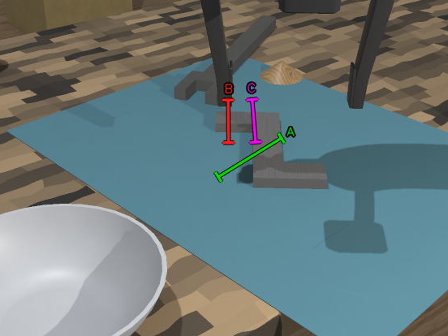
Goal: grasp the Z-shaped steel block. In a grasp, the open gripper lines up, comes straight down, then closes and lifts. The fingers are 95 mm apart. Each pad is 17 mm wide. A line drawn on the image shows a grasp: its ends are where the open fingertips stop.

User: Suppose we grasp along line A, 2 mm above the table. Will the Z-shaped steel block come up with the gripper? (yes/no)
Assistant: no
